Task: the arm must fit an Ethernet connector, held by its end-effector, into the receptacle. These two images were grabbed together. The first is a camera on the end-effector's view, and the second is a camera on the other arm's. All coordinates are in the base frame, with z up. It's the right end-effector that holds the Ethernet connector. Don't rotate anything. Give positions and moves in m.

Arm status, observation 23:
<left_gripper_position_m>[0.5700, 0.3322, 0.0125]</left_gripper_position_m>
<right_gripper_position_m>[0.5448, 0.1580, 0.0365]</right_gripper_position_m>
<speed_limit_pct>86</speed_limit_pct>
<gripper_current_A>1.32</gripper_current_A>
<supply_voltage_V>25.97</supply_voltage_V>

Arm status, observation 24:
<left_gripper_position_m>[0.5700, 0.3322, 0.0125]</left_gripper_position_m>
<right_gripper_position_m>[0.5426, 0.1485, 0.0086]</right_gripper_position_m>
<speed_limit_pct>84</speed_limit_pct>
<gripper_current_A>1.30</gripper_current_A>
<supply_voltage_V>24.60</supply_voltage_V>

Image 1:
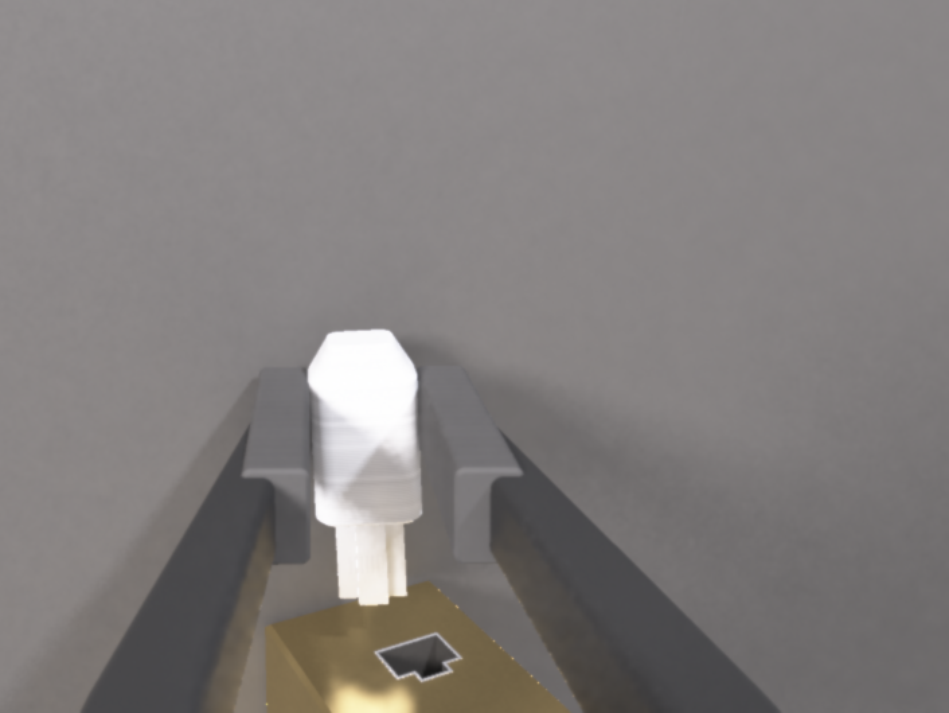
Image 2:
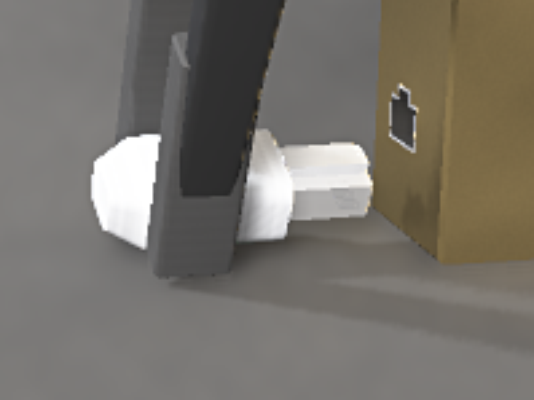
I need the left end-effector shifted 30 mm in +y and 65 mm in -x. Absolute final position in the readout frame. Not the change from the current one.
[0.5050, 0.3622, 0.0125]
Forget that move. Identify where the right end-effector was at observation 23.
[0.5448, 0.1580, 0.0365]
